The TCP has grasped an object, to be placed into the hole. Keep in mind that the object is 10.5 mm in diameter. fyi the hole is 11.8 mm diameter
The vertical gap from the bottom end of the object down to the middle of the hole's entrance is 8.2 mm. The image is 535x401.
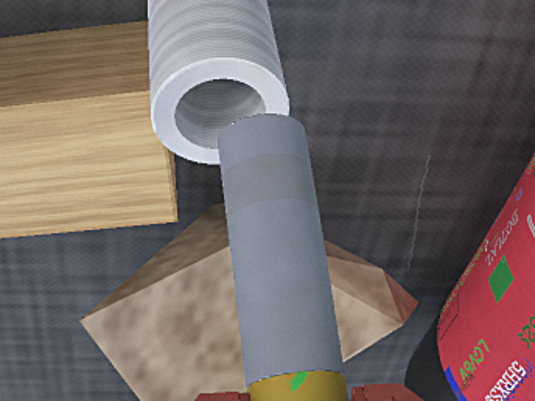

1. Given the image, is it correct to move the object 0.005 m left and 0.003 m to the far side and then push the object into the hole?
No. Tilt the object's rear end 18° to the near side, pivoting on its tip. Then make that move, and guide it straight in.
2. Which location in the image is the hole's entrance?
(220, 115)
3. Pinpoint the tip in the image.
(260, 134)
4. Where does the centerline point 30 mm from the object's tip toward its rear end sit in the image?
(295, 380)
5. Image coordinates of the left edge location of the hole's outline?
(175, 121)
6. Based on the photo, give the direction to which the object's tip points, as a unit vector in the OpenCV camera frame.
[-0.09, -0.90, 0.42]
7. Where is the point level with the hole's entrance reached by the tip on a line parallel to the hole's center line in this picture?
(253, 91)
